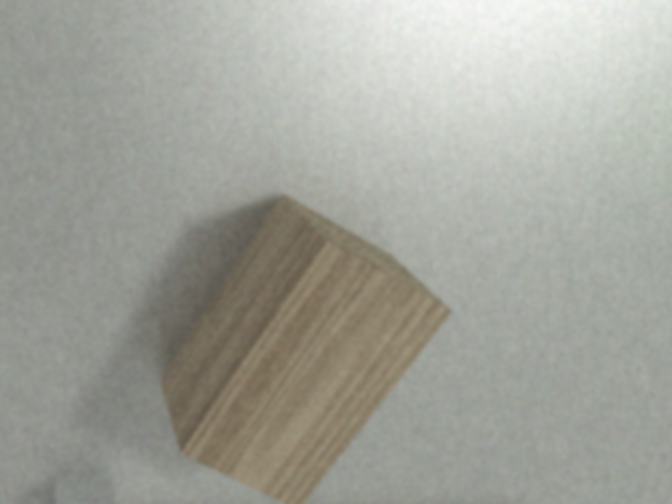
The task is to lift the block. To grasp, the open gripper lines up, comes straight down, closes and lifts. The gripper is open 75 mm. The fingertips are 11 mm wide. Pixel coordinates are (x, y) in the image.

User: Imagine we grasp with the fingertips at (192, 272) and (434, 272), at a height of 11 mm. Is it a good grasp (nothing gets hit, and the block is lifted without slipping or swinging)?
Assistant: Yes
